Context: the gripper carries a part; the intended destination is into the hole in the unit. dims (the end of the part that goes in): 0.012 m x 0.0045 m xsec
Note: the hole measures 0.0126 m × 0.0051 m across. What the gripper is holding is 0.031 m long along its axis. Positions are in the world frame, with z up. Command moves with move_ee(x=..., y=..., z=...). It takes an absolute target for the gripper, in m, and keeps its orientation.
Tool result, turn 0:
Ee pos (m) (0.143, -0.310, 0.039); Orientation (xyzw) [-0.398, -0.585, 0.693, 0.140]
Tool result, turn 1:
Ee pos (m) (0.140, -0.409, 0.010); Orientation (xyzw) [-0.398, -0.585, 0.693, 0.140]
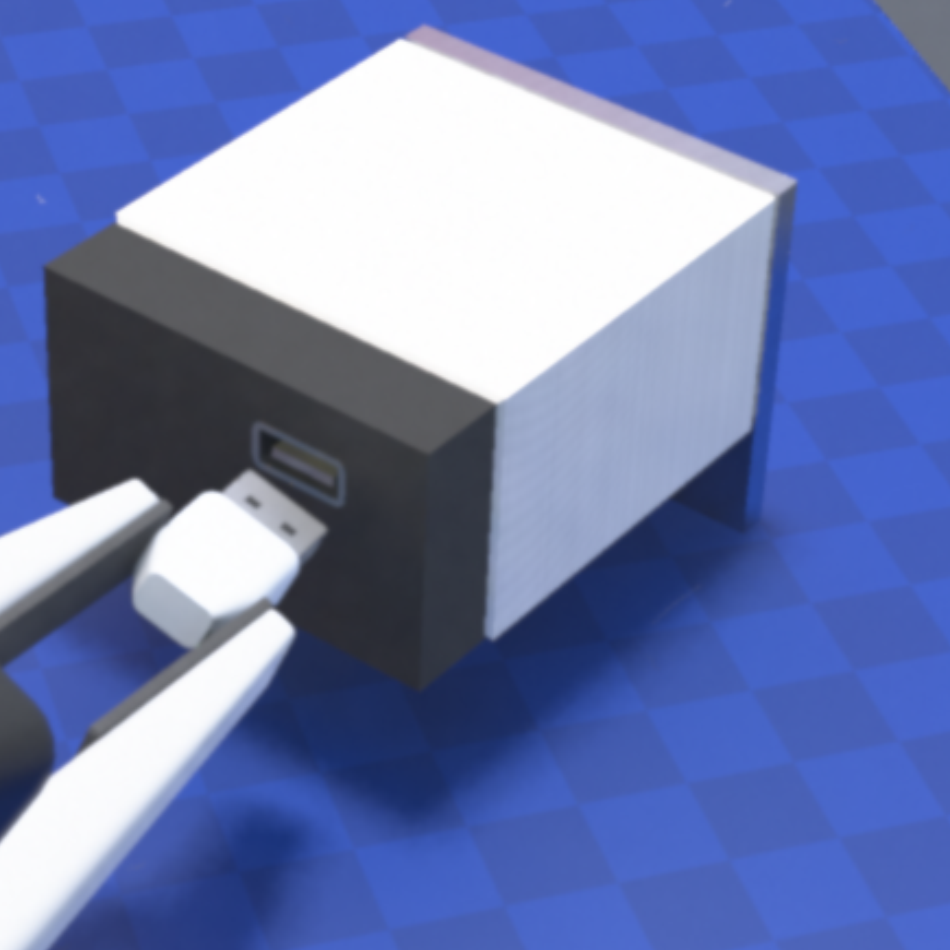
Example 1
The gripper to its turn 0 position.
move_ee(x=0.143, y=-0.310, z=0.039)
